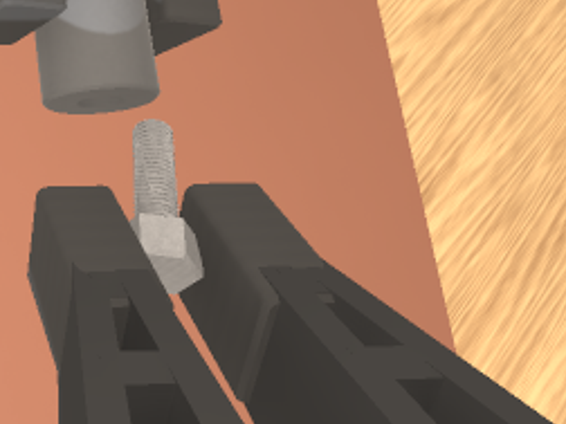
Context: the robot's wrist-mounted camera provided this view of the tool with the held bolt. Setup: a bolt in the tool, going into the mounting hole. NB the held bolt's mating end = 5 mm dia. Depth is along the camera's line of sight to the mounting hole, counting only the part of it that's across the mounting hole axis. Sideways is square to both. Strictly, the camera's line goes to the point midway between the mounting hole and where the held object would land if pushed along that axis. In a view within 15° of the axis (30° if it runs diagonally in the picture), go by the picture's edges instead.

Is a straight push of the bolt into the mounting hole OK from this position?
No. Swing the bolt's back end 5 deg right and 34 deg farther from the camera, pivoting on its tip. Move the bolt 6 mm left and 9 mm closer to the camera. Then slide it straight in.
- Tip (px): (152, 131)
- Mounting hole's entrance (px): (100, 102)
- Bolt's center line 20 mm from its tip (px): (158, 259)
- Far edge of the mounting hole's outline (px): (101, 107)
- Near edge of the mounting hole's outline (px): (98, 96)
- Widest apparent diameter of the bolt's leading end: 39 px
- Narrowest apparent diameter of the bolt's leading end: 25 px
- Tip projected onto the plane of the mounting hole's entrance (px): (149, 112)
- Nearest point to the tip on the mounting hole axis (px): (103, 122)
